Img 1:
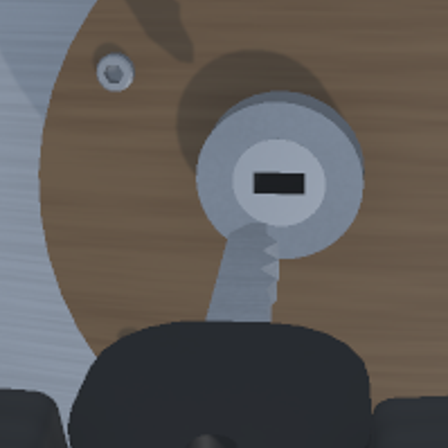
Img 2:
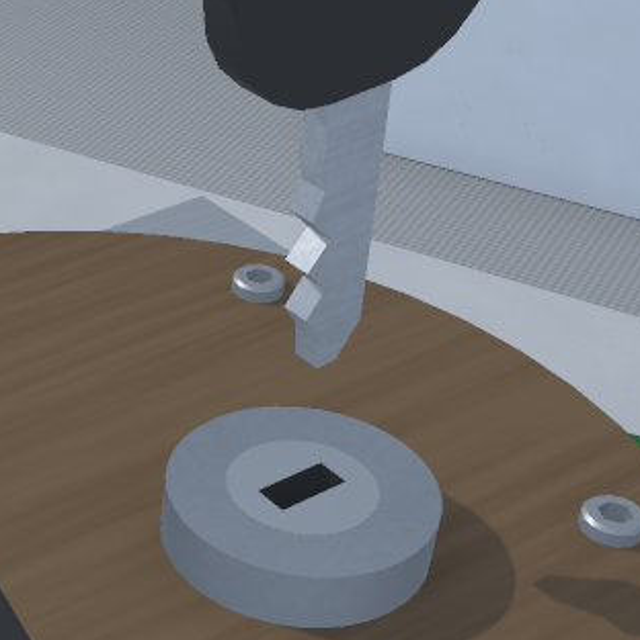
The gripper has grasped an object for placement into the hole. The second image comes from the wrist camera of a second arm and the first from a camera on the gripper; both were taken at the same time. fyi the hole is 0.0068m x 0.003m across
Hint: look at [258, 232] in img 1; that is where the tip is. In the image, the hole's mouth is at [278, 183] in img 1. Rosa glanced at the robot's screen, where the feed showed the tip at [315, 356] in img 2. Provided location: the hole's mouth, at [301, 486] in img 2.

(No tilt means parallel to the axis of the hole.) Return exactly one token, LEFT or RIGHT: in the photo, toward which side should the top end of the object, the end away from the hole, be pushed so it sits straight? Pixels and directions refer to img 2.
RIGHT
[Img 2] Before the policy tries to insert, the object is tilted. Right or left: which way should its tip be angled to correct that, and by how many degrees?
Left, 2 degrees
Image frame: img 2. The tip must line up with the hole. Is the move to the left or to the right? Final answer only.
right
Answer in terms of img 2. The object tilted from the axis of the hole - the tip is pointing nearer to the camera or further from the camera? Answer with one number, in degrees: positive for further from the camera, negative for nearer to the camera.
2
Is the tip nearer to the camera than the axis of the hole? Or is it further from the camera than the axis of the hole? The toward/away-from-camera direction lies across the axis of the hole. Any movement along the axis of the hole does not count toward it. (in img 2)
further
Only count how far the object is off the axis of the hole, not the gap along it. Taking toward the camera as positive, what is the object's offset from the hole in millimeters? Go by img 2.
-2.1 mm
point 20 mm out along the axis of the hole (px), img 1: [258, 249]
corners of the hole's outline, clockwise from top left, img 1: [252, 171], [304, 173], [304, 195], [253, 193]
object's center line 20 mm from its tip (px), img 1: [241, 317]
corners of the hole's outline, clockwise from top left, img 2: [257, 490], [320, 462], [346, 481], [282, 511]
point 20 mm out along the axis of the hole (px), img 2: [336, 278]
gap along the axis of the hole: 11.4 mm
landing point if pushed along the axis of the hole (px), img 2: [297, 469]
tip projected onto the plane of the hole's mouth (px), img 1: [270, 196]
